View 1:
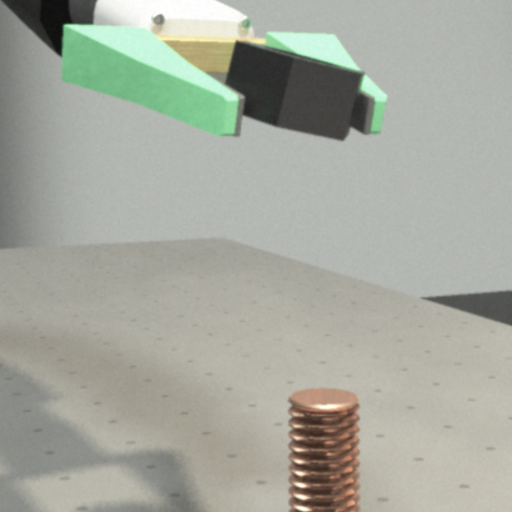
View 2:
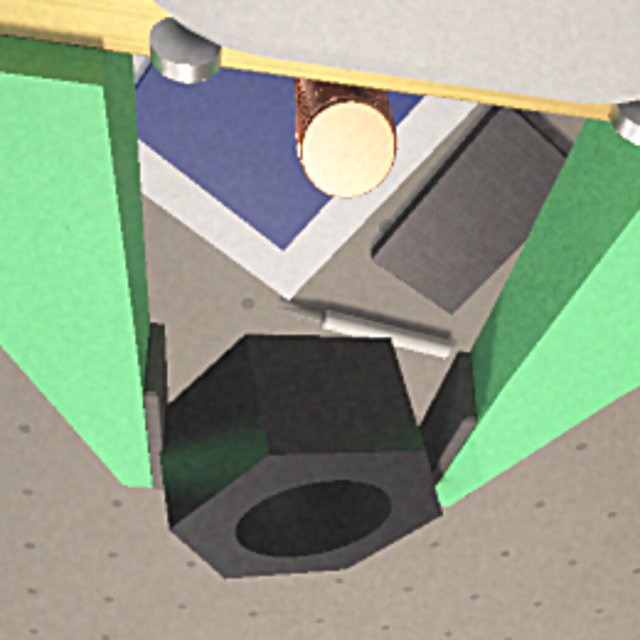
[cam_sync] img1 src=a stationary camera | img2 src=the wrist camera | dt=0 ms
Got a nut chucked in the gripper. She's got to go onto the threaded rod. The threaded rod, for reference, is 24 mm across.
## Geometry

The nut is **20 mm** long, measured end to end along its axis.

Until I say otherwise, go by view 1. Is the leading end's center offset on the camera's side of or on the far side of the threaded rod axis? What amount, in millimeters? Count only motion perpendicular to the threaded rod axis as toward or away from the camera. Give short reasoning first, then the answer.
View 1: leading end at [285, 121], threaded rod at [323, 396]
View 2: leading end at [290, 413], threaded rod at [348, 151]
Let g be the gap along the axis, d the offset away from view 1's camera, and s the offset to the right in view 1
s ≈ -11.5 mm
In view 1 it looks 83.0 mm out along the axis: 0.97 g + 0.26 d = 83.0
In view 2 it looks -16.1 mm across the axis (right is positive): 0.75 d + 0.66 s = -16.1
Solving: g = 88.6 mm, d = -11.3 mm
Answer: camera's side, 11.3 mm

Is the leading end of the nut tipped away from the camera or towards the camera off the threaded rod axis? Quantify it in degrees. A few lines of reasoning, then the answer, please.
If it were straight, the nut would be seen about 90° from end-on
It's seen about 84° from end-on
Its tail end leans 90 - 84 = 6° towards the camera, so its leading end points away from the camera
Answer: away, 6 deg

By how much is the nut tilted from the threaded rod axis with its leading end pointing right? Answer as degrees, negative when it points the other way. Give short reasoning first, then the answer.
Leading end at [285, 121]
20 mm back along its center line: [302, 57]
If it were straight, that would be at [285, 55]
The difference has a component of 17.2 px right
At about 3.3 px/mm, that's 17.2 / 3.3 = 5.2 mm
Its tail end leans asin(5.2 / 20) = 15° that way, so its leading end points left
Answer: -15

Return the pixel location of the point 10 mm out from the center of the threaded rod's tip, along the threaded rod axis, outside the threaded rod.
[323, 366]

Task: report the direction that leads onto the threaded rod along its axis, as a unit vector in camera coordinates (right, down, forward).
[0.01, 0.99, 0.10]

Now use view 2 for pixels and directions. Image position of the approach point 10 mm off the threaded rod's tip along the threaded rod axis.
[351, 171]

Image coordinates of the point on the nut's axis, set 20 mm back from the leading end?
[313, 519]

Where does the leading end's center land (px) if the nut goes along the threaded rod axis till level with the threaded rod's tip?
[281, 161]

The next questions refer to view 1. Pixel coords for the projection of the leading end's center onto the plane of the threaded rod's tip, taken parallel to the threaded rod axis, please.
[288, 406]
